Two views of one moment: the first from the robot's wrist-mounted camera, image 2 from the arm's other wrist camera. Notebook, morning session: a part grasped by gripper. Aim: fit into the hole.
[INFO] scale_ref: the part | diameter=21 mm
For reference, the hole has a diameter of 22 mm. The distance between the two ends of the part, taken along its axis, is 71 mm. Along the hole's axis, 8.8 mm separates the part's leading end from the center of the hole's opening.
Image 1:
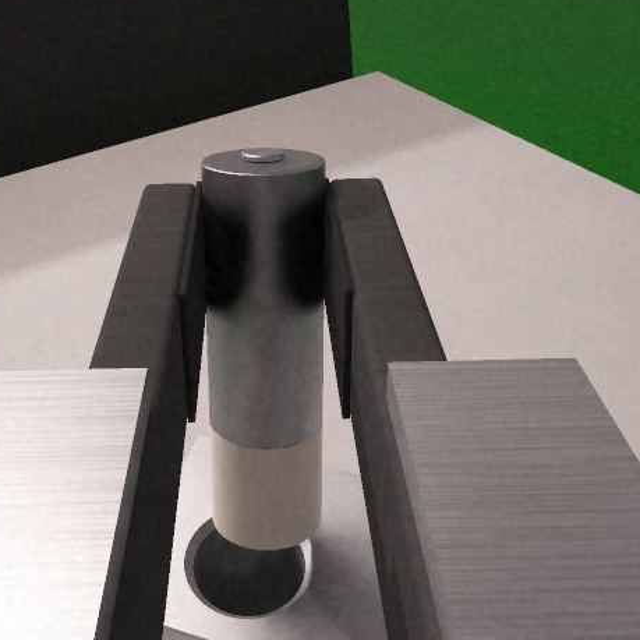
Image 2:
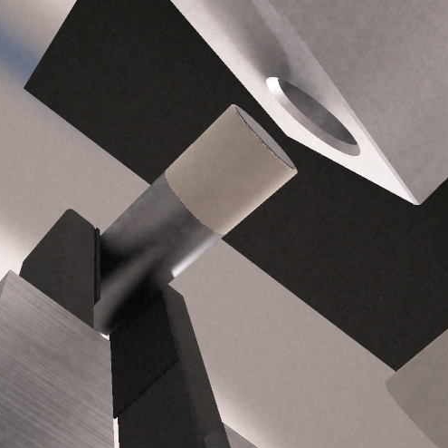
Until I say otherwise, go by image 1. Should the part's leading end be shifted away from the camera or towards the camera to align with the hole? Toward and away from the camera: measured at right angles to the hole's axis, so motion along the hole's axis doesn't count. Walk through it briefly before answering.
Image 1: leading end at (267, 515), hole at (249, 559)
Image 2: leading end at (265, 137), hole at (311, 117)
Let g be the gap along the axis, d the offset away from image 1's camera, and s the offset to the right in image 1
s ≈ 3.7 mm
In image 1 it looks 7.5 mm out along the axis: 0.6 g + 0.8 d - 0.01 s = 7.5
In image 2 it looks 8.9 mm out along the axis: 0.98 g + 0.2 d - 0.08 s = 8.9
Solving: g = 8.8 mm, d = 2.8 mm
Answer: Towards
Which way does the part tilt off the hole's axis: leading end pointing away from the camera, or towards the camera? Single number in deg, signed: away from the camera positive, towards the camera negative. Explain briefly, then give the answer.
If it were straight, the part would be seen about 39° from end-on
It's seen about 54° from end-on
Its back end leans 54 - 39 = 15° away from the camera, so its leading end points towards the camera
Answer: -15
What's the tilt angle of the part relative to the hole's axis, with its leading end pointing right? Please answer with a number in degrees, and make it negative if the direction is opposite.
-1
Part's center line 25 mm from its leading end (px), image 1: (265, 399)
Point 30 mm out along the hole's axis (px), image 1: (244, 449)
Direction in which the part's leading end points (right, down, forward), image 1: [0.02, 0.96, 0.28]
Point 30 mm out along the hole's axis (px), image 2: (215, 223)
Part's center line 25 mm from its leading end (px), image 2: (184, 212)
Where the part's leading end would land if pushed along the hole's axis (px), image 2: (294, 104)
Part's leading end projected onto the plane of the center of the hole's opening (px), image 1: (267, 545)
